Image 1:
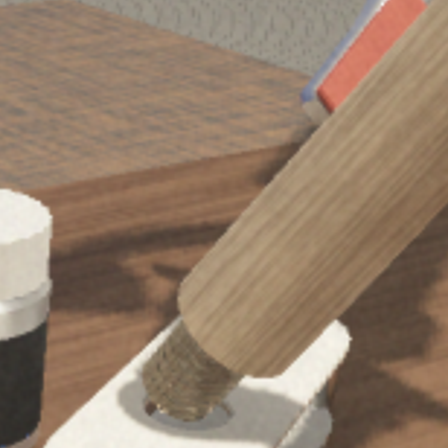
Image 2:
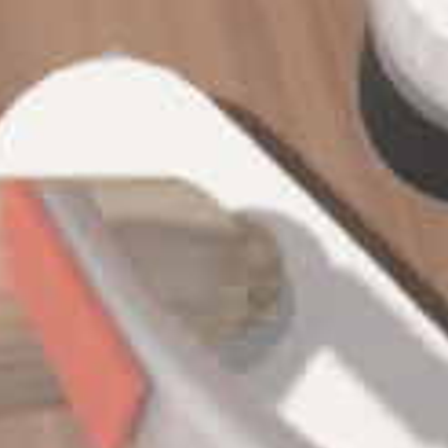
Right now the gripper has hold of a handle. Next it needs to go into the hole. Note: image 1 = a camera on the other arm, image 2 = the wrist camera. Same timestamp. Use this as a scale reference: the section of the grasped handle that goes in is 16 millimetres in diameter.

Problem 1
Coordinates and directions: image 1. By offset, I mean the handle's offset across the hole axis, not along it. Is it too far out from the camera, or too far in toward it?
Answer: Too far in toward the camera, 0.8 mm.

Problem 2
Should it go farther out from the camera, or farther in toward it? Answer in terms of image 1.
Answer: Farther out from the camera, 0.8 mm.

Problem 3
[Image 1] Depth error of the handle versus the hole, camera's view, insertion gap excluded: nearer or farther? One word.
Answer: nearer

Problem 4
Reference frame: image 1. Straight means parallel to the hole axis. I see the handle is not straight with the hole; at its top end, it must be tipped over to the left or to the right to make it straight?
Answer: It must be tipped to the left.

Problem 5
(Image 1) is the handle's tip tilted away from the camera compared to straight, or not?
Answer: yes

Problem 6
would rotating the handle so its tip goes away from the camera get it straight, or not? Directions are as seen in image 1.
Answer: no

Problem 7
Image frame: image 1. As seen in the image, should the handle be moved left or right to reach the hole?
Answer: Right

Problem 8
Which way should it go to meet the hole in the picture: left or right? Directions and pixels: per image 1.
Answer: Right

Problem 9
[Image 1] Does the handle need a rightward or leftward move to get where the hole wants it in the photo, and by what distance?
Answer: Rightward, 2.8 mm
